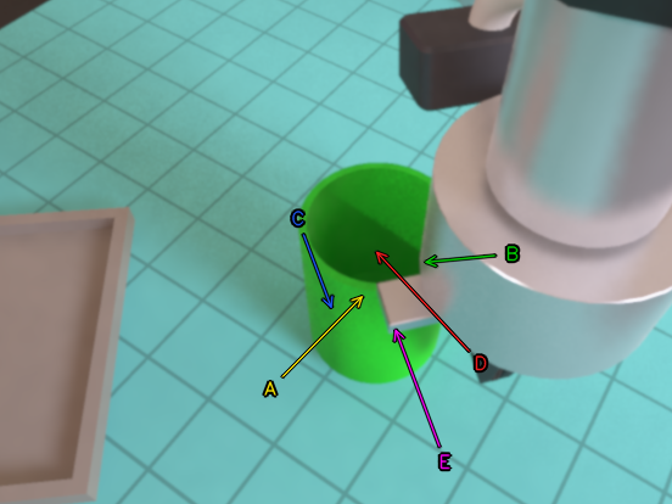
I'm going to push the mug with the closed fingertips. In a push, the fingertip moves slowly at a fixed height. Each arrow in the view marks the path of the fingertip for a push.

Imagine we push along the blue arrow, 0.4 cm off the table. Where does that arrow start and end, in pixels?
From (303, 234) to (331, 306)

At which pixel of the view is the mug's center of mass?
(387, 278)

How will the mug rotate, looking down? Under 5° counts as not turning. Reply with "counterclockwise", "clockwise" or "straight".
counterclockwise
